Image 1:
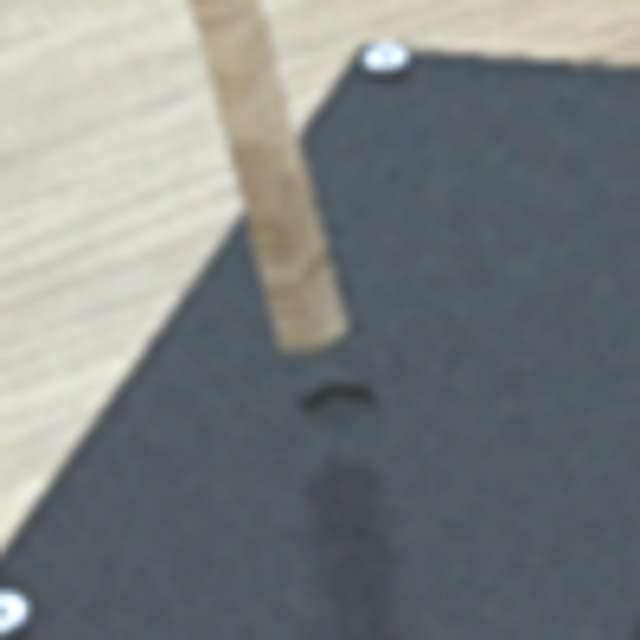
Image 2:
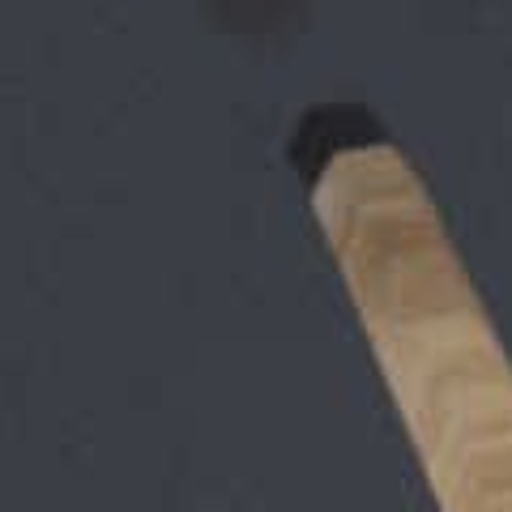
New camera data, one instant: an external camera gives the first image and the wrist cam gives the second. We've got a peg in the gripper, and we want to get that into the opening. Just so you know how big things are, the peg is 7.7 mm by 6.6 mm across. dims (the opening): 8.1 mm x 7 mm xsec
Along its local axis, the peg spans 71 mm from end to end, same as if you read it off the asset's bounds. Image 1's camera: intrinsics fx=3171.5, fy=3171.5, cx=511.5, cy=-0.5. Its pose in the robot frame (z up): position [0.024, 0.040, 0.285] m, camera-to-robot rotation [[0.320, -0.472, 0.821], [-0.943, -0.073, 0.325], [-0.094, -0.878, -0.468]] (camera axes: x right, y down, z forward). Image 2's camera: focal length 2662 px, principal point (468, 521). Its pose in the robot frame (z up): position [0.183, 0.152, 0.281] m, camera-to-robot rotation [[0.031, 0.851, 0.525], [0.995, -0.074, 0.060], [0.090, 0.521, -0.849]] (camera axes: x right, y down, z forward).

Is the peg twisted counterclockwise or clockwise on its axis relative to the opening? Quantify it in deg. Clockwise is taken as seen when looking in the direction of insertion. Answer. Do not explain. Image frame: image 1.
0°
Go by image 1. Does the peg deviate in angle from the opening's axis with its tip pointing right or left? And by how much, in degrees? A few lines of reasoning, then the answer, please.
Tip at (311, 331)
30 mm back along its center line: (238, 53)
If it were straight, that would be at (272, 67)
The difference has a component of 31.9 px left
At about 10.57 px/mm, that's 31.9 / 10.57 = 3.0 mm
Its tail end leans asin(3.0 / 30) = 6° that way, so its tip points right
=> right, 6°
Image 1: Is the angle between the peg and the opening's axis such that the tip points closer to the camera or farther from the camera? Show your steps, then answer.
Tip at (311, 331)
30 mm back along its center line: (238, 53)
If it were straight, that would be at (272, 67)
The difference has a component of 23.8 px farther from the camera
At about 5.02 px/mm, that's 23.8 / 5.02 = 4.7 mm
Its tail end leans asin(4.7 / 30) = 9° that way, so its tip points closer to the camera
=> closer
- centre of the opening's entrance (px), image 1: (338, 403)
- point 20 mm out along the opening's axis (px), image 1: (314, 234)
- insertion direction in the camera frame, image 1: [0.09, 0.88, 0.47]
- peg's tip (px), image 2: (366, 190)
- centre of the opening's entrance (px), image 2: (340, 150)
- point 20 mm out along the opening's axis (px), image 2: (354, 273)
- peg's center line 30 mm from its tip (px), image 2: (475, 431)
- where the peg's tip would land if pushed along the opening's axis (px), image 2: (358, 139)
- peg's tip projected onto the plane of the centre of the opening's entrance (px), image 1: (322, 406)
